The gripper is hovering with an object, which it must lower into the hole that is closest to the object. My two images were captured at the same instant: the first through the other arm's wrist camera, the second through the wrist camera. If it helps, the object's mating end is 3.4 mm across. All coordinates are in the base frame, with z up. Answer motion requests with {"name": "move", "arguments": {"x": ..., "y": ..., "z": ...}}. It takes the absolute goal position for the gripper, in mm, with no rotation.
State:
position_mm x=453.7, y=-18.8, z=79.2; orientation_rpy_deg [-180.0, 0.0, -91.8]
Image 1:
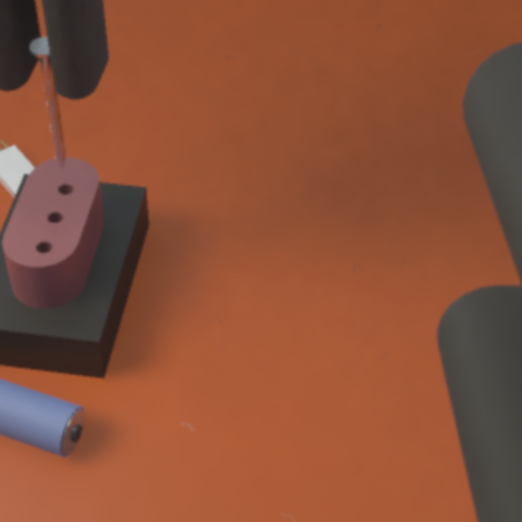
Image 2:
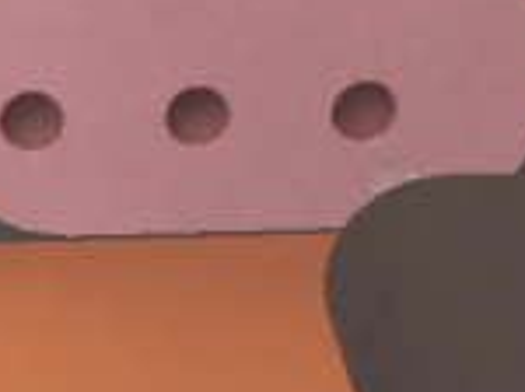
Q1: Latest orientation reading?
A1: [-180.0, 0.0, -91.8]

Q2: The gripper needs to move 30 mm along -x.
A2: {"name": "move", "arguments": {"x": 423.7, "y": -18.8, "z": 79.2}}
